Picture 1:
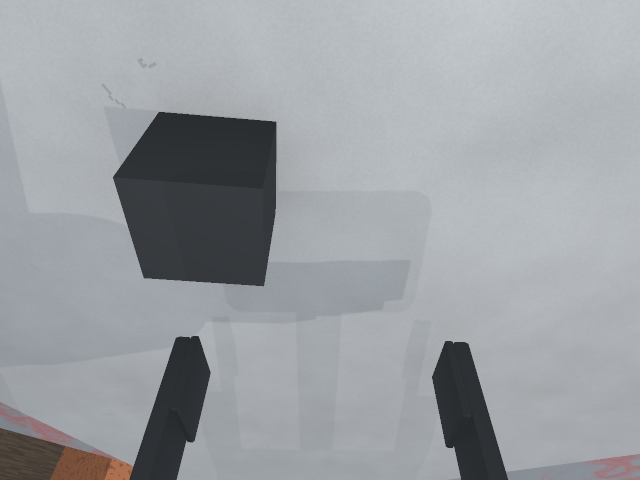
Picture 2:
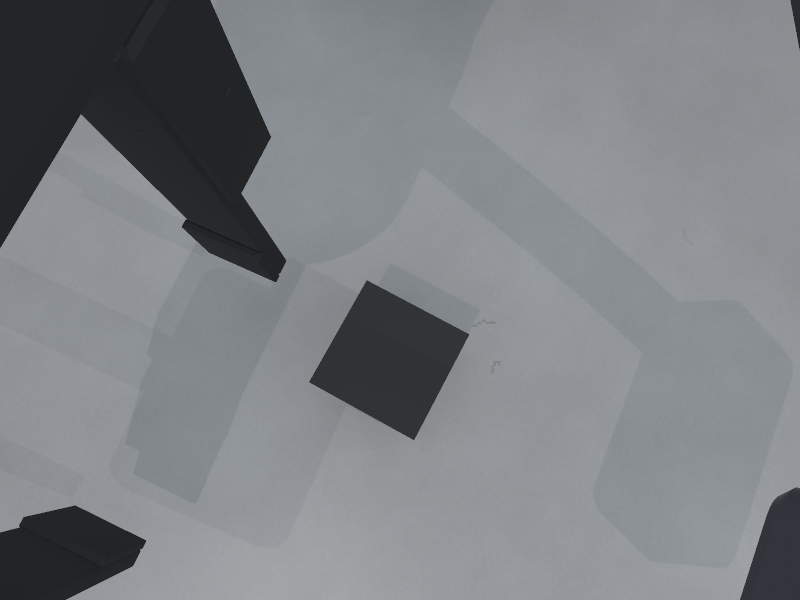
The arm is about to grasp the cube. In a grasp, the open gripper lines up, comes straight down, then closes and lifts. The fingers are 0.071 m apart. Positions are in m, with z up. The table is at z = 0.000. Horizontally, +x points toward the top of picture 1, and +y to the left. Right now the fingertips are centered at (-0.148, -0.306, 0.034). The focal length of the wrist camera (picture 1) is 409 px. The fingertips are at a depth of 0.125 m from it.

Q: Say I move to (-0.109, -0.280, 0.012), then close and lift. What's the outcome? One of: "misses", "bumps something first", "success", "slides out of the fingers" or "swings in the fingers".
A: success

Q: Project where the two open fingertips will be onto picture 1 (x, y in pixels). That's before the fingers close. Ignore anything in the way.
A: (104, 209) and (355, 213)

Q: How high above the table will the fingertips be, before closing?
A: 0.012 m

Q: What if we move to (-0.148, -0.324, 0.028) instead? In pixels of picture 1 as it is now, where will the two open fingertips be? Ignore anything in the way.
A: (266, 339) and (491, 344)

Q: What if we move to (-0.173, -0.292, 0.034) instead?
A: (178, 393) and (383, 398)
